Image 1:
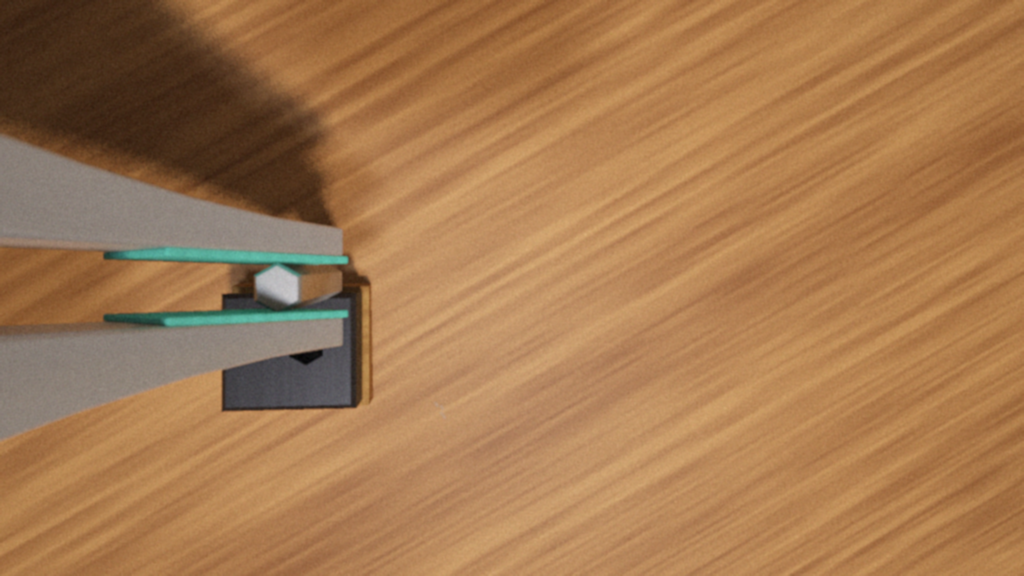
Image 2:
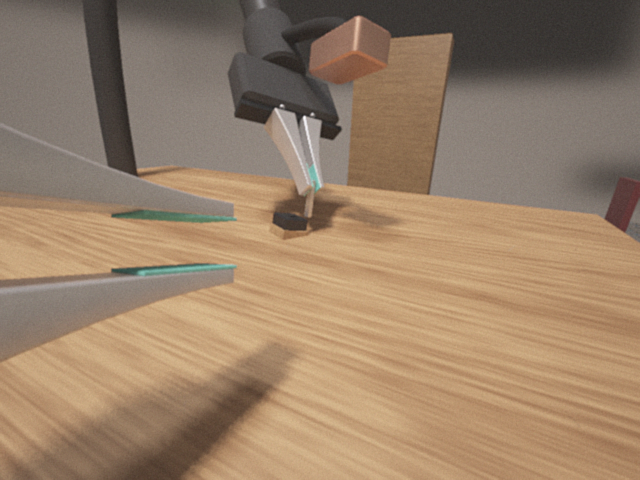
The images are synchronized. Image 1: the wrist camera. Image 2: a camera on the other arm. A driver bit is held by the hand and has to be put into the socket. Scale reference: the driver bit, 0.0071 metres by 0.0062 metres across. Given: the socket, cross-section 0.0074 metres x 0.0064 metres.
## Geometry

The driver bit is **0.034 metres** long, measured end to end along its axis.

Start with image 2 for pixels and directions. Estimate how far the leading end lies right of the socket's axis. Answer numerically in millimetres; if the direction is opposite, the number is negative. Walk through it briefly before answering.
Leading end at x=307, y=216, socket at x=293, y=216
Gap along the axis ≈ 1.5 mm
Pushed straight in, it lands at x=307, y=218
Its miss has a component of 14.1 px right
Scale that way ≈ 1.09 px/mm
Offset = 14.1 / 1.09 = 12.9 mm
Answer: 12.9

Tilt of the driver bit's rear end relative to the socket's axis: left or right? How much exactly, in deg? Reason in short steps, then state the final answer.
Leading end at x=307, y=216
30 mm back along its center line: x=311, y=184
If it were straight, that would be at x=312, y=184
The difference has a component of 1.2 px left
At about 1.11 px/mm, that's 1.2 / 1.11 = 1.1 mm
Its rear end leans asin(1.1 / 30) = 2° that way, so its leading end points right
Answer: left, 2°

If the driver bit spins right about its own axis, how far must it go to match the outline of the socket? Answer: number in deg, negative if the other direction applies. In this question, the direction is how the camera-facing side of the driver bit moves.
0

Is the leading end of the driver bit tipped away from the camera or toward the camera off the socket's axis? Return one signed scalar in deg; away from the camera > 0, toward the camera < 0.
1

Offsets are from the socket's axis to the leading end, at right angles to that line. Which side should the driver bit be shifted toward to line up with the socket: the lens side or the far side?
the lens side
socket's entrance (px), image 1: x=305, y=346
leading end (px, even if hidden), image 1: x=325, y=281
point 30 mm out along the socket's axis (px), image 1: x=259, y=367
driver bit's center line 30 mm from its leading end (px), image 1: x=284, y=287
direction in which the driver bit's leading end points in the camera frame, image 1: [-0.12, -0.04, 0.99]
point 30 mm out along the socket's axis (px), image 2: x=298, y=183
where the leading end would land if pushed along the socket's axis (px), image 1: x=327, y=281
